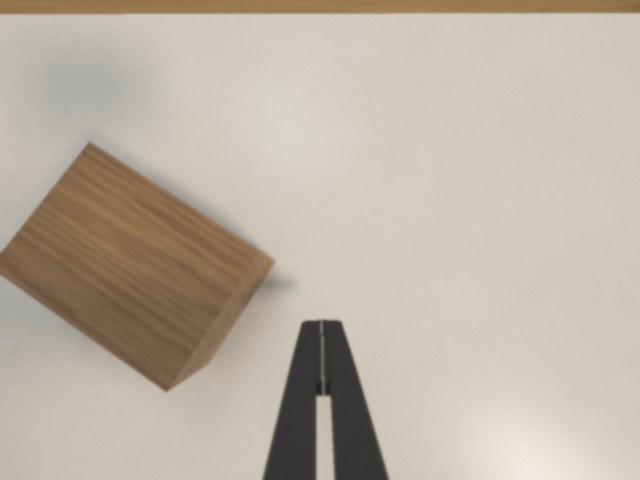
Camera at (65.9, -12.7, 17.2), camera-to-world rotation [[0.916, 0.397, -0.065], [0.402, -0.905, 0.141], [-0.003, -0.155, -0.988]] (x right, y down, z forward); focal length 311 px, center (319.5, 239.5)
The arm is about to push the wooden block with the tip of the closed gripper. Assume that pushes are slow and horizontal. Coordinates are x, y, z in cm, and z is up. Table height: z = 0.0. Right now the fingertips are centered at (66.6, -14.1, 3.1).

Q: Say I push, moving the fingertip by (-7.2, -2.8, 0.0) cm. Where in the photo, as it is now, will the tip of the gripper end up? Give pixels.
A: (147, 318)

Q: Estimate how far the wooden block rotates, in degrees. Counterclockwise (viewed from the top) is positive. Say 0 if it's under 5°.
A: -28
